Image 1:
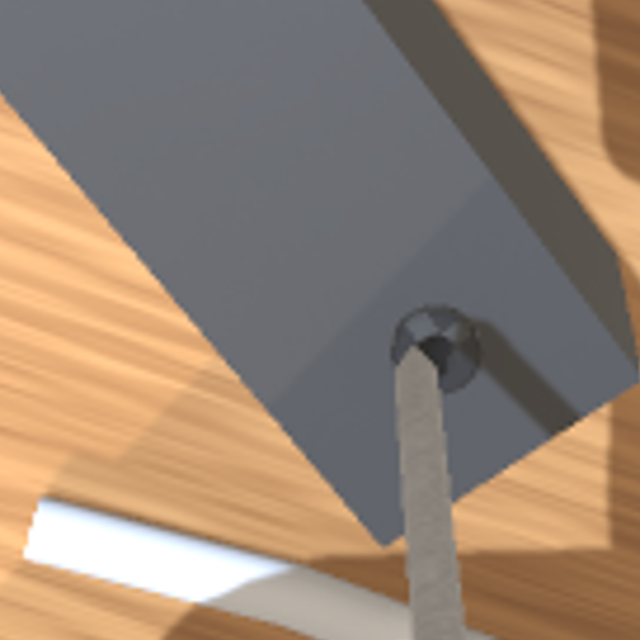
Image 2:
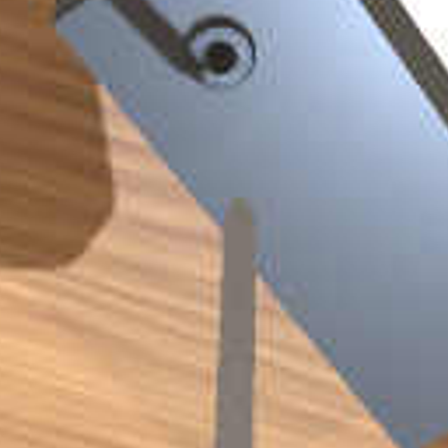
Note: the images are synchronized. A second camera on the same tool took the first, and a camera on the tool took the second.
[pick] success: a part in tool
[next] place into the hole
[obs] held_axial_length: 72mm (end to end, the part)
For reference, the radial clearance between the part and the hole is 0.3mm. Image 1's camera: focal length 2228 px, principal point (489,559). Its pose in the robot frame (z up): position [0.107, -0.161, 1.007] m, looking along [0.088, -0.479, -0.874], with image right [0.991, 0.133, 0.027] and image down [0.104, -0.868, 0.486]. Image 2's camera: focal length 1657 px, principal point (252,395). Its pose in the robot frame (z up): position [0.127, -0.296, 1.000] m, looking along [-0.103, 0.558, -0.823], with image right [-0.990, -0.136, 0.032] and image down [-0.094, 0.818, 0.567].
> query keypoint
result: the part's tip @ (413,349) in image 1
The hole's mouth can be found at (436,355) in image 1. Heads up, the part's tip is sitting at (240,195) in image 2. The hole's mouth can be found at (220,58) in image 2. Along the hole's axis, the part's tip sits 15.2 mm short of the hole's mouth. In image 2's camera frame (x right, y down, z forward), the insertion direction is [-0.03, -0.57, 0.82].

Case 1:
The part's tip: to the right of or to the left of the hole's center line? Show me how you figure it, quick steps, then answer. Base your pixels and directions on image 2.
Tip at (240,195), hole at (220,58)
Gap along the axis ≈ 15.2 mm
Pushed straight in, it lands at (236,125)
Its miss has a component of 13.5 px to the right
Scale that way ≈ 9.98 px/mm
Offset = 13.5 / 9.98 = 1.4 mm
So: Right
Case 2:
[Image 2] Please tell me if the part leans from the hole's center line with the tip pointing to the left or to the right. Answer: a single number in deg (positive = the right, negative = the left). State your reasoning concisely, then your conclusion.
Tip at (240,195)
30 mm back along its center line: (235,375)
If it were straight, that would be at (250,374)
The difference has a component of 14.6 px to the left
At about 12.65 px/mm, that's 14.6 / 12.65 = 1.2 mm
Its tail end leans asin(1.2 / 30) = 2° that way, so its tip points to the right
So: +2
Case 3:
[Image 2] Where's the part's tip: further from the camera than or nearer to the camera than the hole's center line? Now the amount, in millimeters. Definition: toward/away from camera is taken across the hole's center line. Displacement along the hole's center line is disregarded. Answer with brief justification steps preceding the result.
Image 2: tip at (240,195), hole at (220,58)
Image 1: tip at (413,349), hole at (436,355)
Let g be the gap along the axis, d the offset away from image 2's camera, and s the offset to the right in image 2
s ≈ 1.3 mm
In image 2 it looks 12.6 mm out along the axis: 0.39 g + 0.92 d - 0.01 s = 12.6
In image 1 it looks -0.5 mm out along the axis: 0.41 g - 0.91 d + 0.03 s = -0.5
Solving: g = 15.0 mm, d = 7.4 mm
So: Further, 7.4 mm
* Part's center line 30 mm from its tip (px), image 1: (431,555)
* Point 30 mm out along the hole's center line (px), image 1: (439,540)
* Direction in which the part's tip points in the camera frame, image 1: [-0.07, -0.48, 0.87]
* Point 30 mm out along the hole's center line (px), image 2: (225,202)
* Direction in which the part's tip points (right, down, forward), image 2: [0.01, -0.57, 0.82]
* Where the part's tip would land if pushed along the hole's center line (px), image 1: (414,269)
